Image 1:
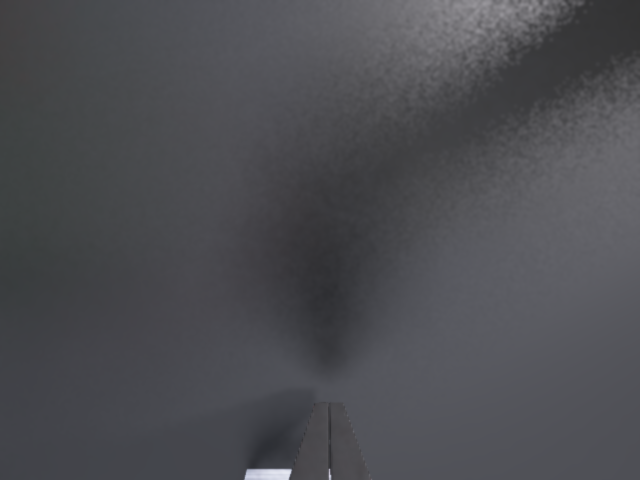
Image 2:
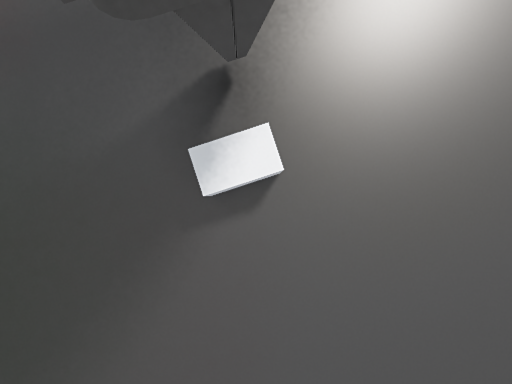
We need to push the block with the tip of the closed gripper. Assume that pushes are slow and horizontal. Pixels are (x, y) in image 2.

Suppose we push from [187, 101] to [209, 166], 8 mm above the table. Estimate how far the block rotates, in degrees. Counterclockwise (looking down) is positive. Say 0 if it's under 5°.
29
